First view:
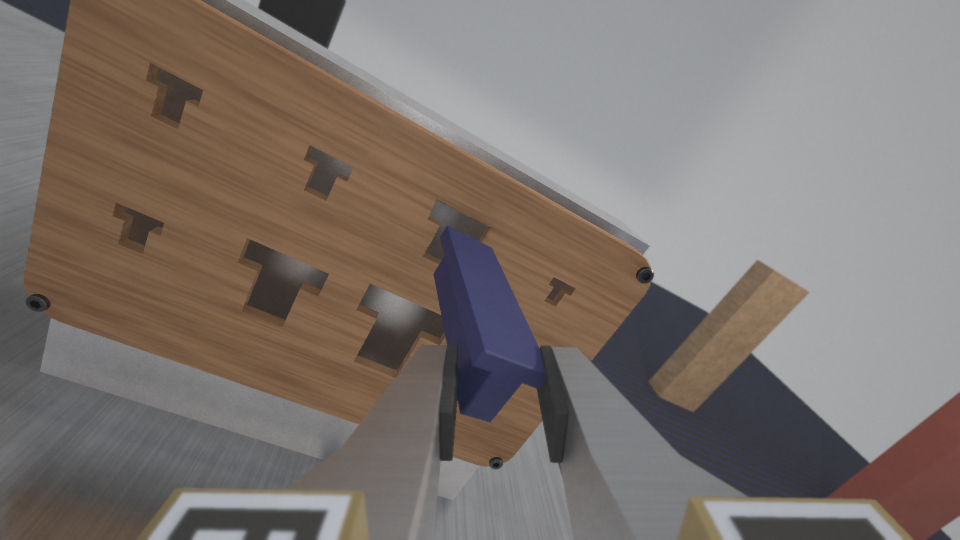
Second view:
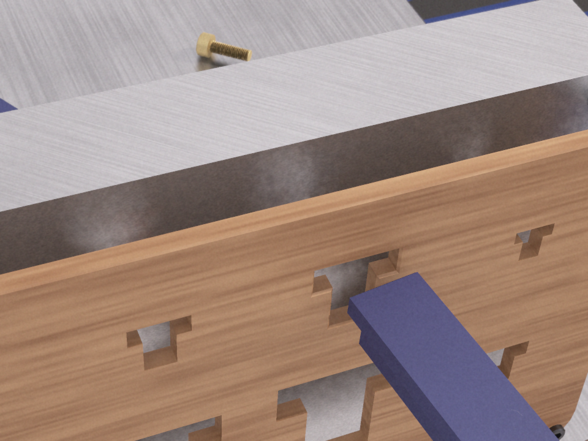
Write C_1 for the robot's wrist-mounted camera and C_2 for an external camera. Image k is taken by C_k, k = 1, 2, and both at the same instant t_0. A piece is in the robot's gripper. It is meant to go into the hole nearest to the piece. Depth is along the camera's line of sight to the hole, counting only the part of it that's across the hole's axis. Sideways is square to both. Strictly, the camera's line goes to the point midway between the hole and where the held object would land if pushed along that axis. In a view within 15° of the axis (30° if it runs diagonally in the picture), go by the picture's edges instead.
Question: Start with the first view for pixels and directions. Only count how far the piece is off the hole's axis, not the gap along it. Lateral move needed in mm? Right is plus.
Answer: -2 mm
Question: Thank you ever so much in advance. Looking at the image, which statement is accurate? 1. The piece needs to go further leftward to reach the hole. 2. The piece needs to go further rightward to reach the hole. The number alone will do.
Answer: 1
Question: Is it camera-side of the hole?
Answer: No.
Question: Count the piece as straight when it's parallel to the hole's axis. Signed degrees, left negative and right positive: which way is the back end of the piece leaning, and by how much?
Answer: +6°
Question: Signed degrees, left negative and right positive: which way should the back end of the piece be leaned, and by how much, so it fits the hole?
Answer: -6°
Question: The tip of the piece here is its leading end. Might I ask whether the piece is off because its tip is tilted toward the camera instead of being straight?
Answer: Yes
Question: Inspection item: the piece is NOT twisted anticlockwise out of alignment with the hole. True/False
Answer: True
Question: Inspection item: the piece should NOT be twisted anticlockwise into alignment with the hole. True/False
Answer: False
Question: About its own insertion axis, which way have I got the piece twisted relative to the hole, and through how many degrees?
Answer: Clockwise, through 2 degrees.
